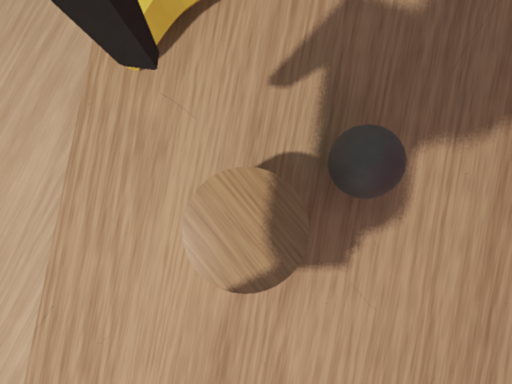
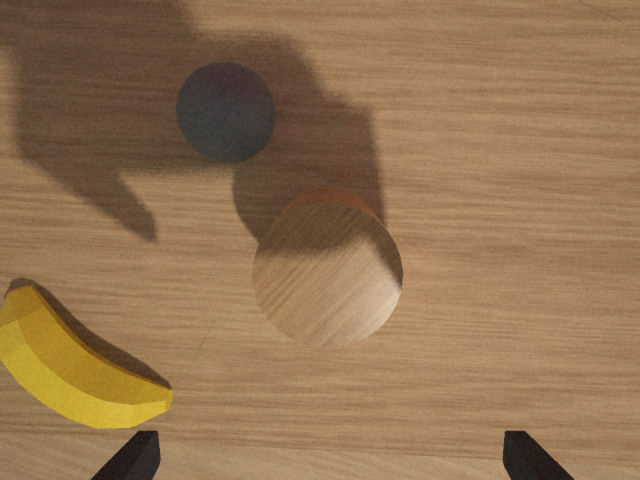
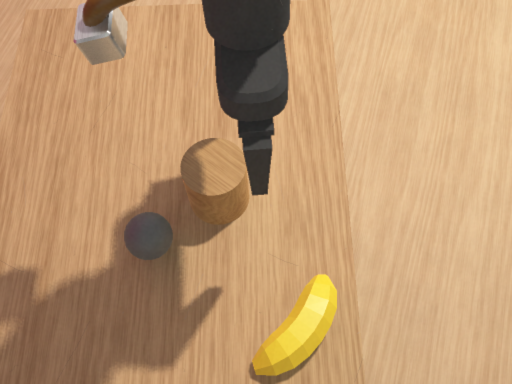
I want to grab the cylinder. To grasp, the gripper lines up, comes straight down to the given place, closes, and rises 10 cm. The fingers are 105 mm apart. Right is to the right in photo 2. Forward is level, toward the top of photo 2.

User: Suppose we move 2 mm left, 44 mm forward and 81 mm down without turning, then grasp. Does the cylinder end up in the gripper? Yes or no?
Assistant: Yes

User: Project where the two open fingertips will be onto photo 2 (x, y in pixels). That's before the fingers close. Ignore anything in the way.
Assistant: [213, 247] and [437, 245]

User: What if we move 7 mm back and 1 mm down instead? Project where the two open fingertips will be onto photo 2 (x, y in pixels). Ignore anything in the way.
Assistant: [162, 463] and [500, 464]

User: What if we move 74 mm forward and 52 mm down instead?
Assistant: [195, 188] and [466, 185]

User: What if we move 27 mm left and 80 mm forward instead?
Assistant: [38, 184] and [428, 180]

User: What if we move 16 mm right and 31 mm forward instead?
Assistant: [205, 350] and [569, 349]

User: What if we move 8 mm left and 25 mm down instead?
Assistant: [165, 398] and [453, 397]

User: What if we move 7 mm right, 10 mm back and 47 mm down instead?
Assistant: [220, 390] and [471, 390]

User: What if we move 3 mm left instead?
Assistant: [149, 444] and [493, 445]

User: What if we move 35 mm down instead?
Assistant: [194, 384] and [466, 383]
